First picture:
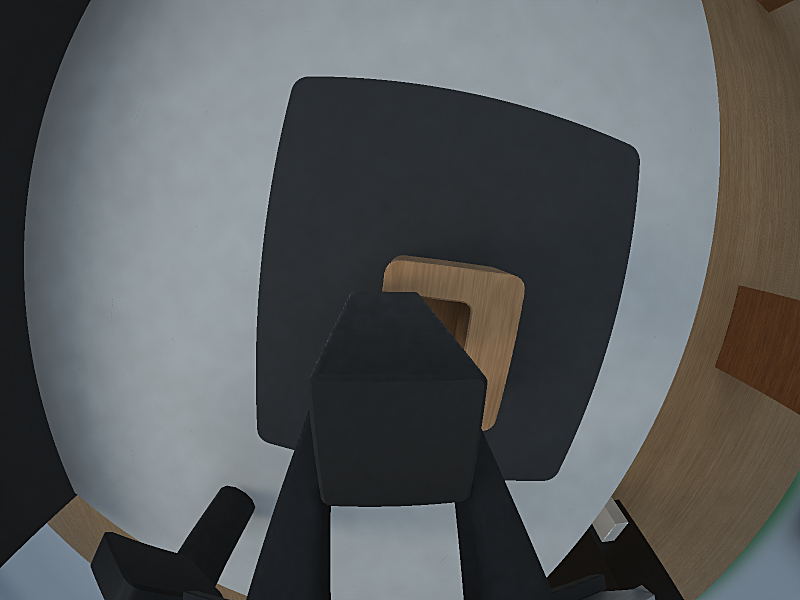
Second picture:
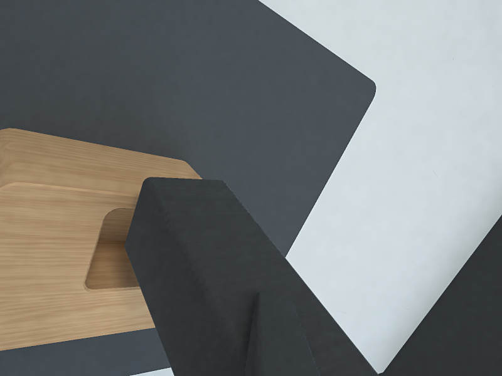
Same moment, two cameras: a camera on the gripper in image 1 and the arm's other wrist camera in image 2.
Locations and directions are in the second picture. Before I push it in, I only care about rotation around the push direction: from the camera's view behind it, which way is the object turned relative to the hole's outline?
Counterclockwise
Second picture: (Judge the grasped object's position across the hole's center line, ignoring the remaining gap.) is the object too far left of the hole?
no
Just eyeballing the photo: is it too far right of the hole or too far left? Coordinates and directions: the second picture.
It's too far right.
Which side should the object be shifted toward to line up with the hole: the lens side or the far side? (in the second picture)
the far side
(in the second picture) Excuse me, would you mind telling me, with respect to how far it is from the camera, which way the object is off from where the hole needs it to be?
Too near the camera
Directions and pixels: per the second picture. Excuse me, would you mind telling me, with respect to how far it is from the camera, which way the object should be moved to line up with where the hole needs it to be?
Farther from the camera
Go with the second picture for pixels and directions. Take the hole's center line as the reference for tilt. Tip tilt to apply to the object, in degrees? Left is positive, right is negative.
+3°
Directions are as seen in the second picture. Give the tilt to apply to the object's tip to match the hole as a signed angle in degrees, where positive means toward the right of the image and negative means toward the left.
-3°
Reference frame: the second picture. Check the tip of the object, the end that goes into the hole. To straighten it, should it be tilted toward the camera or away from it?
Away from it
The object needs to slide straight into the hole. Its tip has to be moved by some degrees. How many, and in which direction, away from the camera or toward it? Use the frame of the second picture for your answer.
6 degrees, away from the camera.
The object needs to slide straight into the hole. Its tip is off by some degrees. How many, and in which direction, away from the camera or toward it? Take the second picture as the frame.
6 degrees, toward the camera.
